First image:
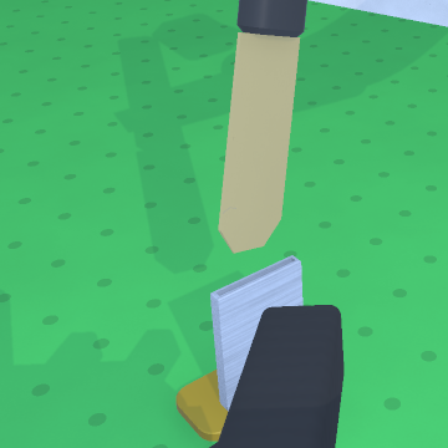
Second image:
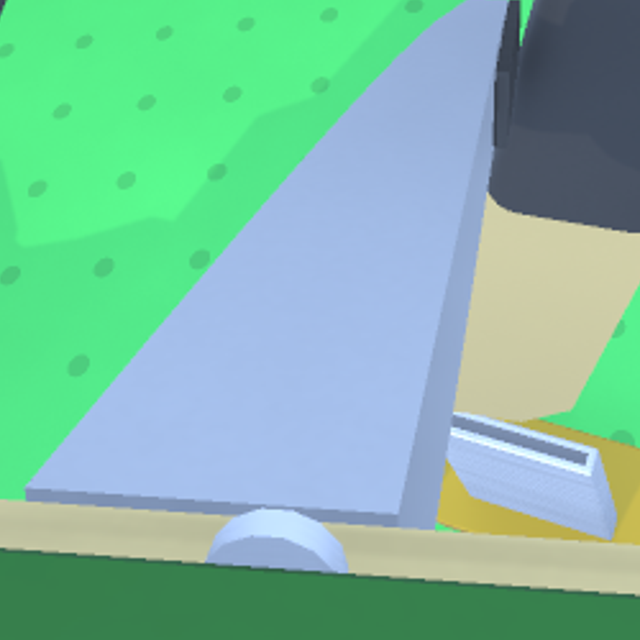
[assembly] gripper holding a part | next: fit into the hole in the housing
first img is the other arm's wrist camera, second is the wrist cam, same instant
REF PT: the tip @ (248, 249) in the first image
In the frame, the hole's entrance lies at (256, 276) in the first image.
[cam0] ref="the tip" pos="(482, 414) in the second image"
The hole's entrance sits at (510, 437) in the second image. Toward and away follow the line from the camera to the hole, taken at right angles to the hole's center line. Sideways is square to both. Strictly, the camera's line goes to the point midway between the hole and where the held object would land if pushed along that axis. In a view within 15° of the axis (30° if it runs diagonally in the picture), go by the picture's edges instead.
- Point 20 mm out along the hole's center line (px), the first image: (253, 222)
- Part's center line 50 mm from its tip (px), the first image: (264, 90)
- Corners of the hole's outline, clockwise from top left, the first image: (215, 292), (291, 257), (295, 260), (219, 296)
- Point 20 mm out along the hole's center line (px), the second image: (491, 397)
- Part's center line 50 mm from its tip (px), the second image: (543, 262)
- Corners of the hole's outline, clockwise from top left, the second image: (439, 410), (588, 453), (585, 466), (435, 421)
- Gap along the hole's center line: 11.8 mm
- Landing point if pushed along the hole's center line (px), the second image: (494, 437)
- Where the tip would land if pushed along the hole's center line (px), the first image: (250, 280)
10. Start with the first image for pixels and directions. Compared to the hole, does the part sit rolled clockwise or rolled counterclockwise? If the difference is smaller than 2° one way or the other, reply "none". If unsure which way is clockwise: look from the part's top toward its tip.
Counterclockwise
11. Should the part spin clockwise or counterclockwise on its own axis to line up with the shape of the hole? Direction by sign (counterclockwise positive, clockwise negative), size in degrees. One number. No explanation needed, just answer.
-14
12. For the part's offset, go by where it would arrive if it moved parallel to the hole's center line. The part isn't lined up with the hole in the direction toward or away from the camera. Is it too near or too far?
Too near
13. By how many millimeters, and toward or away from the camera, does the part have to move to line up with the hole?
2.1 mm away from the camera.
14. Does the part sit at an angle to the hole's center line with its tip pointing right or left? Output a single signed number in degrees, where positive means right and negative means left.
-9
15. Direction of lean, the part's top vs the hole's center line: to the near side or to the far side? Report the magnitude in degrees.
Far side, 18°
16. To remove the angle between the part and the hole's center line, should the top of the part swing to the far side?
No
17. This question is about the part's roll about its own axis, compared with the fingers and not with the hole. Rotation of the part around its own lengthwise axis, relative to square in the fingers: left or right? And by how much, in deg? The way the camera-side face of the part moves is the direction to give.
0°
